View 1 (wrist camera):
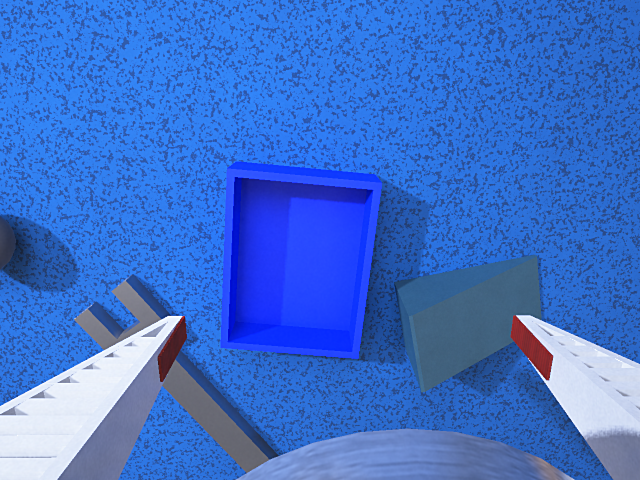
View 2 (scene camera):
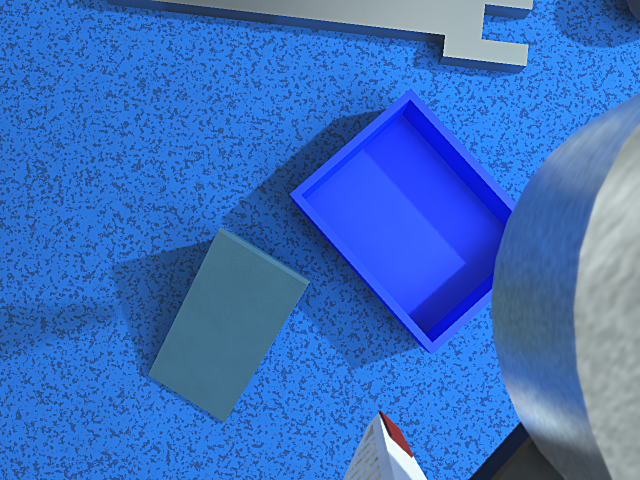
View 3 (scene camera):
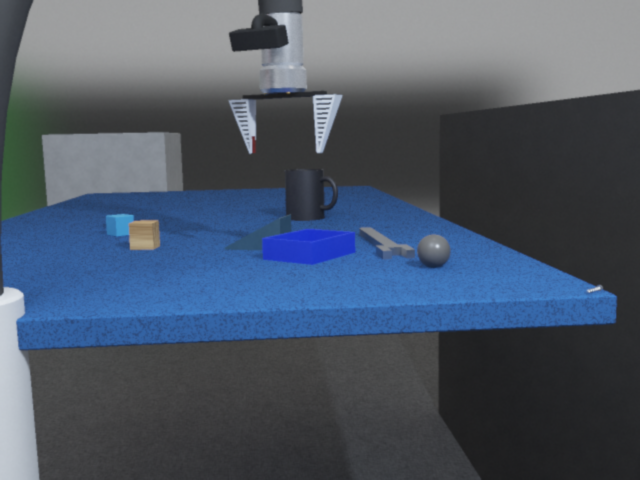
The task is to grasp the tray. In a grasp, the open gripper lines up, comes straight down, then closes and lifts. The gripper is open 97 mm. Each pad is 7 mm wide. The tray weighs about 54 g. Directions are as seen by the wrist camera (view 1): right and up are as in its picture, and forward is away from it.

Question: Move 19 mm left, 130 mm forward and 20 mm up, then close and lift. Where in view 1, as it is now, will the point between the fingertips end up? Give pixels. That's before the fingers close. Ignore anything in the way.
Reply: (302, 249)

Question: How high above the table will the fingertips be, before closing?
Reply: 8 mm

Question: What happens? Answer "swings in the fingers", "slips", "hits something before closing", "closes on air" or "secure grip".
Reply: secure grip
